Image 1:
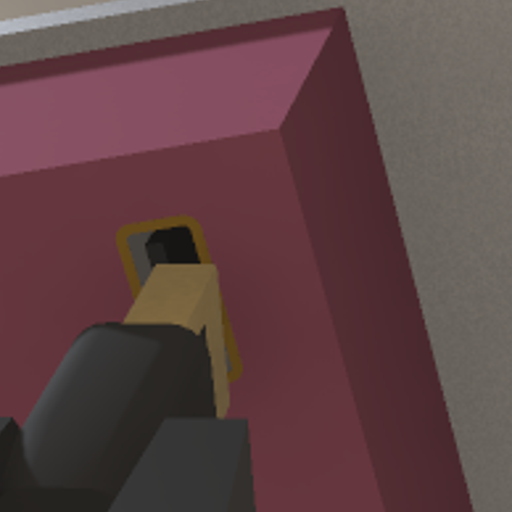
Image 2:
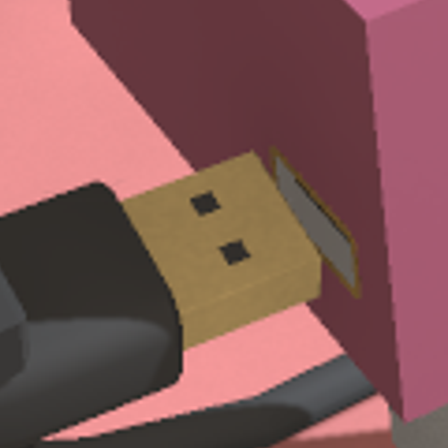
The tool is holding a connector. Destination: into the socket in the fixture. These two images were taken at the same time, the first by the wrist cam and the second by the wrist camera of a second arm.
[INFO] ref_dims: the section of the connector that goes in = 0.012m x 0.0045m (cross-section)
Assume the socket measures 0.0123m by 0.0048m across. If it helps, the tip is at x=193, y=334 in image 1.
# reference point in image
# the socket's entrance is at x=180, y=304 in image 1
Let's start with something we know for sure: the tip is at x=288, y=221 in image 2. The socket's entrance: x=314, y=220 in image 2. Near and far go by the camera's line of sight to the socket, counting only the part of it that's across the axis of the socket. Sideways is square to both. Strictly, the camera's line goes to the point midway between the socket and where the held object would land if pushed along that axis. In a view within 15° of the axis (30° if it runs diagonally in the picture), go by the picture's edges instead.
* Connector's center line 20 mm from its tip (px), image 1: x=119, y=484
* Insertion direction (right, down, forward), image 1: [-0.01, -0.37, 0.93]
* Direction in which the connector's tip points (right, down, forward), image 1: [0.01, -0.40, 0.92]
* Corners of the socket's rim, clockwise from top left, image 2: x=274, y=153, x=350, y=239, x=356, y=290, x=280, y=202
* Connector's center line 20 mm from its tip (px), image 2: x=41, y=317
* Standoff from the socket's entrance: 1.3 mm
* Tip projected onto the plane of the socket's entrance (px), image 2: x=303, y=215
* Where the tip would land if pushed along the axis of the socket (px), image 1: x=197, y=326

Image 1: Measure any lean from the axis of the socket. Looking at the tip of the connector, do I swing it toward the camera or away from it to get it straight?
Away

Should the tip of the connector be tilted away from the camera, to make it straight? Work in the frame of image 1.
Yes

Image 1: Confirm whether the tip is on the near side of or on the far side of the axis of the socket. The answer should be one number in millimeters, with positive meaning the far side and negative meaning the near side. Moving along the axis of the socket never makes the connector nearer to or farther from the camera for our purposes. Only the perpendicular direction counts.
+1.0

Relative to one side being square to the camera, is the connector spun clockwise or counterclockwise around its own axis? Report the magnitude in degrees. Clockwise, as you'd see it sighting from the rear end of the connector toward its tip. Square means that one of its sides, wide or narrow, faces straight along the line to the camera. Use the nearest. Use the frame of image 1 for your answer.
Counterclockwise, 28 deg

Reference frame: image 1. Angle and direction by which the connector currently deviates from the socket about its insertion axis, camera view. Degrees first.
11° clockwise

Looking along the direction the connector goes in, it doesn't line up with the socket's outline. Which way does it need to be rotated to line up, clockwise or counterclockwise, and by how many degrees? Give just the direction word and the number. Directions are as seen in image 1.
counterclockwise 11

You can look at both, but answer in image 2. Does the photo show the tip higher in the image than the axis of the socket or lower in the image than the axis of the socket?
Higher

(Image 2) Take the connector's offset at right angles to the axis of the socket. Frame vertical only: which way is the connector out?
Toward the top

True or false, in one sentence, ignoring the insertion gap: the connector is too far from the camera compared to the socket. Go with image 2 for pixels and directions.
True, it is too far from the camera.

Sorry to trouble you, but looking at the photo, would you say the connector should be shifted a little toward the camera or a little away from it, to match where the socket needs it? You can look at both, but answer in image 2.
toward
